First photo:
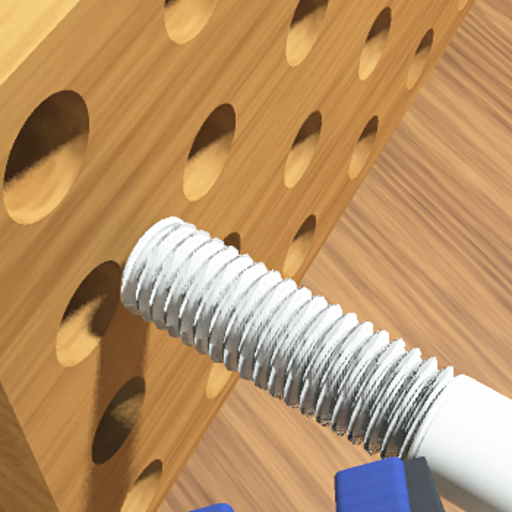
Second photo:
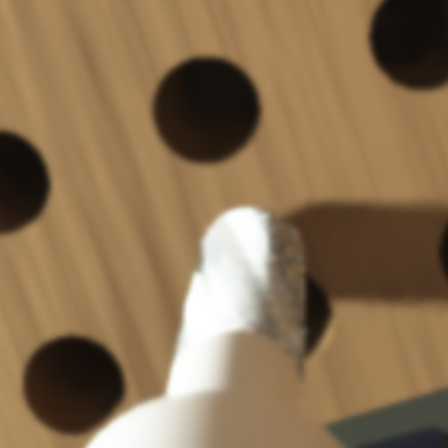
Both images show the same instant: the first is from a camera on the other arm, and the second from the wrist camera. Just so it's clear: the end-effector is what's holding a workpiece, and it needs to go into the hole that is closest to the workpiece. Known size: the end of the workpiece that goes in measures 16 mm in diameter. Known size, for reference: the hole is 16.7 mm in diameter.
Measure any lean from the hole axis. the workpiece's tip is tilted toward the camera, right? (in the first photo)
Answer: no
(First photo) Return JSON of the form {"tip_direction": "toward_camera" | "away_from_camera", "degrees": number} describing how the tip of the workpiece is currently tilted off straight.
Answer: {"tip_direction": "away_from_camera", "degrees": 6}
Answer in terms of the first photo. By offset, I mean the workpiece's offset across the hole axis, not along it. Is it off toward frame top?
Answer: Yes
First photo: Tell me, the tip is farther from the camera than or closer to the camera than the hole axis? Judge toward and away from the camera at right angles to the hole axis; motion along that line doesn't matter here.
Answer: farther
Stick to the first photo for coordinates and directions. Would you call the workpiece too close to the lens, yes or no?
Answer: No
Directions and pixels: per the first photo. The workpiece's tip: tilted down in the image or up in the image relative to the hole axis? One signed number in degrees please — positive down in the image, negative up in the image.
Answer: -5
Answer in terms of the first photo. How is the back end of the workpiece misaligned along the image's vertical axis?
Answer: Tilted down
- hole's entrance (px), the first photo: [90, 313]
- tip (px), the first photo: [151, 262]
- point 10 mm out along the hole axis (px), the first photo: [149, 342]
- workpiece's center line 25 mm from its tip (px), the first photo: [290, 342]
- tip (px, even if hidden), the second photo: [252, 255]
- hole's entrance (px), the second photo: [279, 319]
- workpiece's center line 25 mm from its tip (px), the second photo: [245, 315]
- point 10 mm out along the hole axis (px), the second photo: [278, 336]
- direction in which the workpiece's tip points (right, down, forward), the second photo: [0.08, -0.31, 0.95]
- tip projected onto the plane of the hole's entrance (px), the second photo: [253, 250]
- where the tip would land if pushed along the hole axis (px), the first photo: [133, 254]
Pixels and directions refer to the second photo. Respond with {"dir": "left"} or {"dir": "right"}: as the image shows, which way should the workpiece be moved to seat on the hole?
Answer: {"dir": "right"}
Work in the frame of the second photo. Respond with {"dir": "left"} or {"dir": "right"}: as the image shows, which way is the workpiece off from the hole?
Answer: {"dir": "left"}
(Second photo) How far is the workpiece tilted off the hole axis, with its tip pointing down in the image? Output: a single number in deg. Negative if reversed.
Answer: -7
